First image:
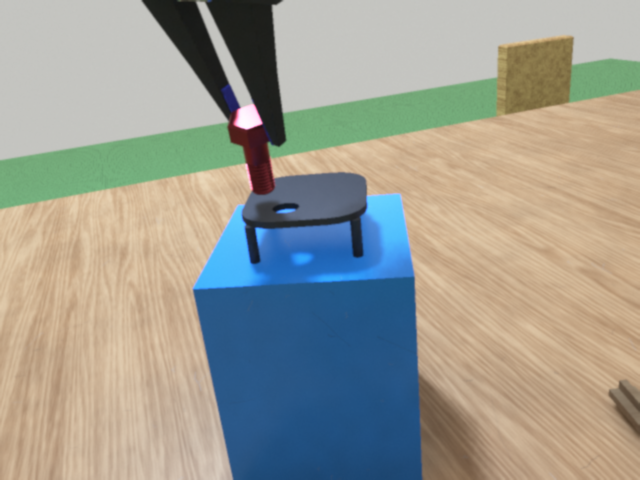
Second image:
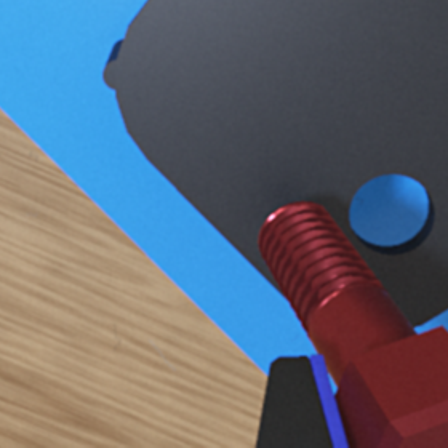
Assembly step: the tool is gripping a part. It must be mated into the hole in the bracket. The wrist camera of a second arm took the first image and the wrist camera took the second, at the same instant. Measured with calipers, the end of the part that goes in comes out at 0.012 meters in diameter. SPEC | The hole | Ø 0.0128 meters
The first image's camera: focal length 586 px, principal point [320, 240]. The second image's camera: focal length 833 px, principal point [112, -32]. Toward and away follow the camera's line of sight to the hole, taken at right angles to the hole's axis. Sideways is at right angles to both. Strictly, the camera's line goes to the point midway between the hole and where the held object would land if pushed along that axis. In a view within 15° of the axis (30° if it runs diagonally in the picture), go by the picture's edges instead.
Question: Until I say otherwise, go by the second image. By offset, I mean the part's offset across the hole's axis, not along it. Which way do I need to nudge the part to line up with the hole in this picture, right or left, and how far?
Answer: Right, 14.3 mm
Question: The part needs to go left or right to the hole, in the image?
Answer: Right
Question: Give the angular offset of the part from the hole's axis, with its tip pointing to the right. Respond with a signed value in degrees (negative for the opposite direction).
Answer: -8
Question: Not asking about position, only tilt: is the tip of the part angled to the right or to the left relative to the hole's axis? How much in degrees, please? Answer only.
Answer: 8° left
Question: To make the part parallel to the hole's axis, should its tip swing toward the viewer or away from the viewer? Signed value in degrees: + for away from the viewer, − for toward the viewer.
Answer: 19
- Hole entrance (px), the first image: [285, 207]
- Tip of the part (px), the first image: [263, 187]
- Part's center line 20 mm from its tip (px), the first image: [256, 154]
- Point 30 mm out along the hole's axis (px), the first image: [277, 145]
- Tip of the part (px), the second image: [294, 233]
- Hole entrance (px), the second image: [392, 215]
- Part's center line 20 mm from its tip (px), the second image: [359, 332]
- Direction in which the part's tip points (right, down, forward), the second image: [-0.20, -0.32, 0.93]
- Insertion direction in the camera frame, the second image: [0.08, -0.10, 0.99]
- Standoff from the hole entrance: 0.0069 m
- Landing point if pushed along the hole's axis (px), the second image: [288, 214]
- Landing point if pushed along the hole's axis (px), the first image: [265, 201]
